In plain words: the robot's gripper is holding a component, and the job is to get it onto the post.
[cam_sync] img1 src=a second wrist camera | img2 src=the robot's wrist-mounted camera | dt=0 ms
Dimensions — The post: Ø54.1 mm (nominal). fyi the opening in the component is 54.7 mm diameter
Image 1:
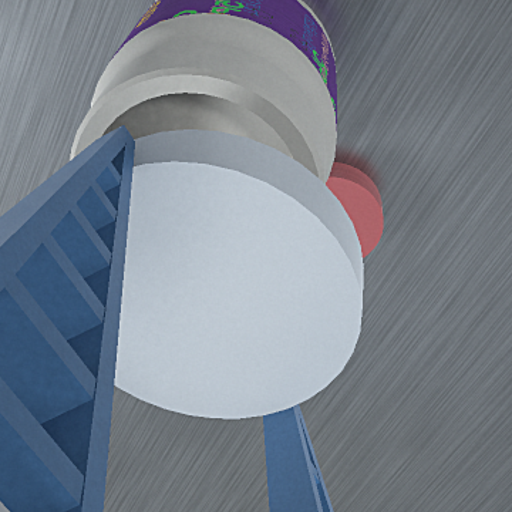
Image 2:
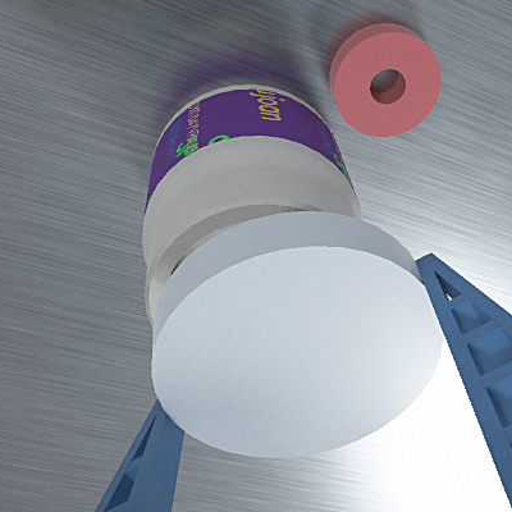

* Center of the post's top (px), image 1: x=194, y=191
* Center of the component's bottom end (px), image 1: x=209, y=263
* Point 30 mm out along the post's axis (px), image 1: x=166, y=278
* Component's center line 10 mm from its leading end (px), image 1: x=198, y=297
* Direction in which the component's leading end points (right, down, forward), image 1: [0.17, -0.49, 0.85]
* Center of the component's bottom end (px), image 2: x=294, y=324
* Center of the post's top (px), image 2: x=261, y=299
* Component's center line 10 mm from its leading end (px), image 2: x=300, y=358
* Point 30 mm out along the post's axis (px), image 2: x=271, y=392
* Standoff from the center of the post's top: 0.0166 m
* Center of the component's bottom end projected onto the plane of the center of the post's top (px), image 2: x=286, y=278
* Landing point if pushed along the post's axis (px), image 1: x=220, y=217
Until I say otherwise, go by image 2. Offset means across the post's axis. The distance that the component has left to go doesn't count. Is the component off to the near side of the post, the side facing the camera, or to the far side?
near
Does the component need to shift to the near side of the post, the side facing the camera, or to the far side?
far
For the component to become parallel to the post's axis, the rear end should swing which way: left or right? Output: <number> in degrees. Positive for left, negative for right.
+2
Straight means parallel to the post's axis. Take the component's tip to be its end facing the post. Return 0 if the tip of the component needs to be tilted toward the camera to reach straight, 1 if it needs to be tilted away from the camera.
1
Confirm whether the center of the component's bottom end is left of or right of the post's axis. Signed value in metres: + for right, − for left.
+0.0064
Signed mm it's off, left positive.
-6.4 mm
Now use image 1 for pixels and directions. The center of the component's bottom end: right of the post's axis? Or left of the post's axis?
Right
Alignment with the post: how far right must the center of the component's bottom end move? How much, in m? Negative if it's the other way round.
-0.0067
